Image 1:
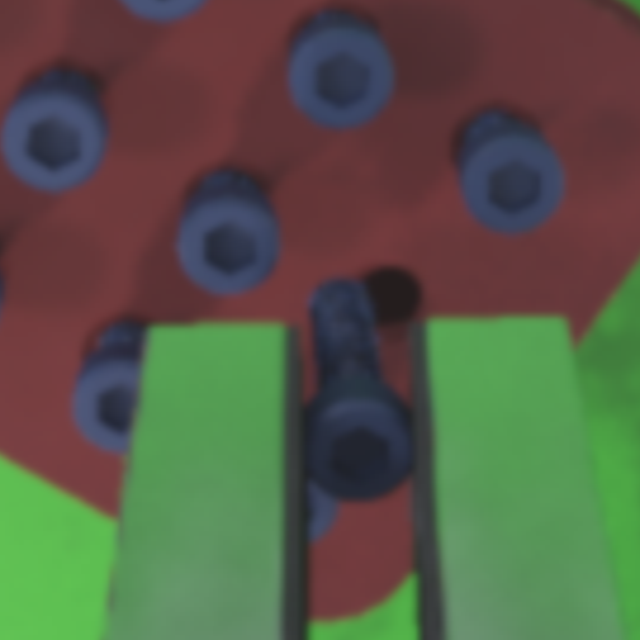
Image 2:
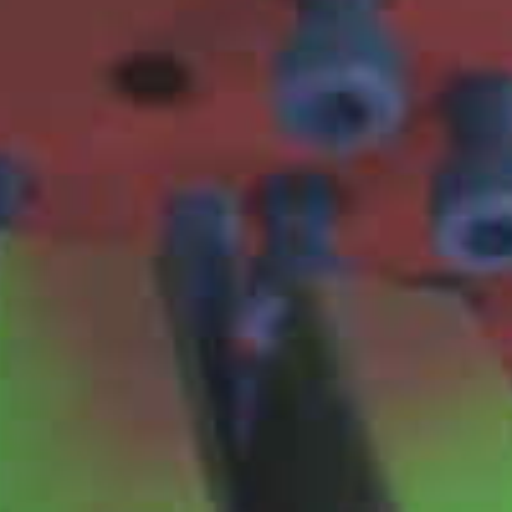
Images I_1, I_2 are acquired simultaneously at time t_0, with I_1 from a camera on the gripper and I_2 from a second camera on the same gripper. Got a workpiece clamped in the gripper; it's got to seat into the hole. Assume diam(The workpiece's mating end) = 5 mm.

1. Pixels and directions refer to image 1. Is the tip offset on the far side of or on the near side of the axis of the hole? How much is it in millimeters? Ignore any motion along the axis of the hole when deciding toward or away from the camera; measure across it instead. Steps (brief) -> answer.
Image 1: tip at [339, 304], hole at [389, 300]
Image 2: tip at [201, 209], hole at [149, 90]
Let g be the gap along the axis, d the offset away from image 1's camera, and s the offset to the right in image 1
s ≈ -4.0 mm
In image 1 it looks -0.5 mm out along the axis: 0.36 g + 0.93 d + 0.03 s = -0.5
In image 2 it looks 7.6 mm out along the axis: 0.75 g - 0.66 d - 0.04 s = 7.6
Solving: g = 7.1 mm, d = -3.2 mm
Answer: 3.2 mm to the near side
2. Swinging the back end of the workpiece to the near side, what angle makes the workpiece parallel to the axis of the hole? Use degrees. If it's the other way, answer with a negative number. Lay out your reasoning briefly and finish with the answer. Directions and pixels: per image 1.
Tip at [339, 304]
20 mm back along its center line: [354, 416]
If it were straight, that would be at [354, 406]
The difference has a component of 10.1 px to the far side
At about 13.29 px/mm, that's 10.1 / 13.29 = 0.8 mm
Its back end leans asin(0.8 / 20) = 2° that way, so its tip points to the near side
Answer: +2
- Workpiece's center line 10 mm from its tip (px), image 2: [198, 329]
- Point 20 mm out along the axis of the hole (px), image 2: [136, 333]
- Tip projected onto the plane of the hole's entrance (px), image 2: [204, 125]
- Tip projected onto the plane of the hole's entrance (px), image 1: [334, 273]
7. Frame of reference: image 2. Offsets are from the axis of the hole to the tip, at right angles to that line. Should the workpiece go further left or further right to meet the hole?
left
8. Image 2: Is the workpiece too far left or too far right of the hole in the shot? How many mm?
Right, 3.8 mm
